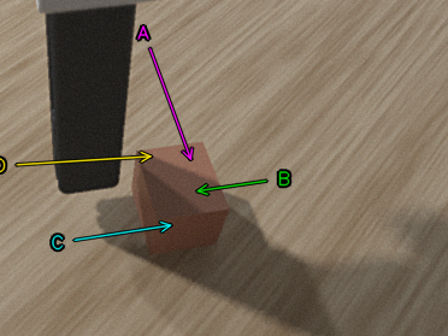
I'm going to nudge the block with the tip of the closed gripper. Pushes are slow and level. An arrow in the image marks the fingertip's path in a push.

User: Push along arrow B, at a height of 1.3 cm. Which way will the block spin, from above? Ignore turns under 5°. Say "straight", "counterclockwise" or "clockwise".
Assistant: straight
